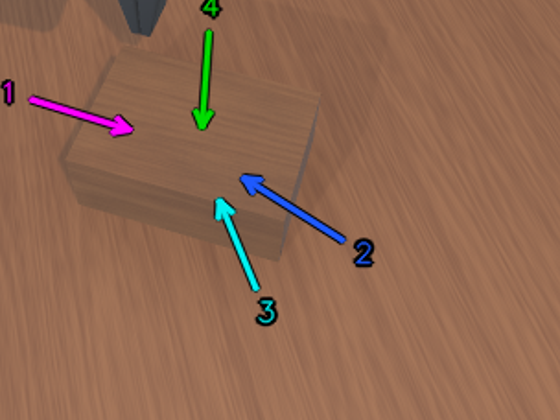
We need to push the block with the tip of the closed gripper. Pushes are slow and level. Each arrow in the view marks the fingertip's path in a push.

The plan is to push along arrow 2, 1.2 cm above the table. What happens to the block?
It slides along with almost no turn.

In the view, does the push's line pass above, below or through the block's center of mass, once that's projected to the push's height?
Through it

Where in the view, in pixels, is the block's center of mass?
[197, 149]

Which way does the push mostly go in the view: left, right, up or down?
left

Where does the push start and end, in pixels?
From [342, 240] to [244, 178]
